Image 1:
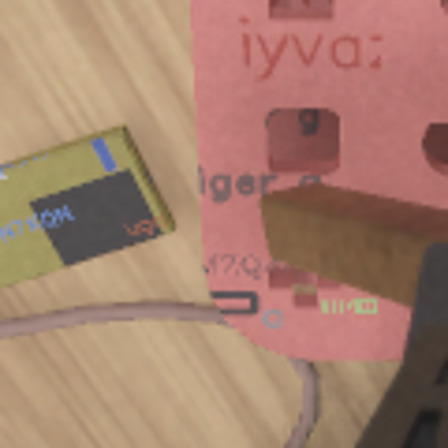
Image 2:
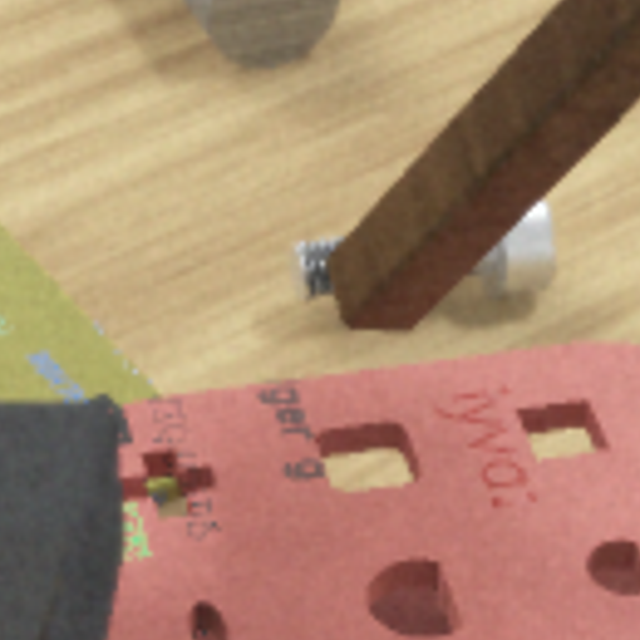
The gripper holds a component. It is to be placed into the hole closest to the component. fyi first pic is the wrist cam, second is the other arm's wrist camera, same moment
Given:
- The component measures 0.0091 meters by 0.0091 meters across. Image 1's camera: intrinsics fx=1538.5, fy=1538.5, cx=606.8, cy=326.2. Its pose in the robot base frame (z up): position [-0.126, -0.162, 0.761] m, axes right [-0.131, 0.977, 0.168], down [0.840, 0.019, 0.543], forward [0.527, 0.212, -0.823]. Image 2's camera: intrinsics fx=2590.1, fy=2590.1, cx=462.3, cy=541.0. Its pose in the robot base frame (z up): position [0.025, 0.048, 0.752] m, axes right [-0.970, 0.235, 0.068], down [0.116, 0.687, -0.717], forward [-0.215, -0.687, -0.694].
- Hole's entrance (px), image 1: (303, 141)
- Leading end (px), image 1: (297, 221)
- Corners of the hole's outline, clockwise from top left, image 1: (265, 107), (340, 109), (340, 174), (267, 174)
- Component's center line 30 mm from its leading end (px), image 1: (389, 247)
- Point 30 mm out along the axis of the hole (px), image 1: (305, 247)
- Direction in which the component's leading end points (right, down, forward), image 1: [-0.52, -0.15, 0.84]
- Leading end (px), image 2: (370, 293)
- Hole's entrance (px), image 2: (368, 455)
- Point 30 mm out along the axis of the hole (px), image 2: (381, 238)
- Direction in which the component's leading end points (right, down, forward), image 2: [-0.51, 0.44, 0.74]
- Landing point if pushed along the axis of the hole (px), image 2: (361, 450)
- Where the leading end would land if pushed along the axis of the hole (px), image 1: (296, 145)

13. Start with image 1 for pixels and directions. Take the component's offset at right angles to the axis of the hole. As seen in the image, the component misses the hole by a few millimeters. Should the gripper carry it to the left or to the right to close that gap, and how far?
To the right, 0.9 mm

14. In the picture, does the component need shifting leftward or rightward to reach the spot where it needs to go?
It needs shifting rightward.

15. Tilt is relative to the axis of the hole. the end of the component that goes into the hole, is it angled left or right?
left

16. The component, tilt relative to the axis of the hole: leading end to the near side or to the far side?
Far side

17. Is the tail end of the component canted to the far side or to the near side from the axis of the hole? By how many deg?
Near side, 23.2°

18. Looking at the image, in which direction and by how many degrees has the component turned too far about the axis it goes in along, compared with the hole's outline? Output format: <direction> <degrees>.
counterclockwise 5.5
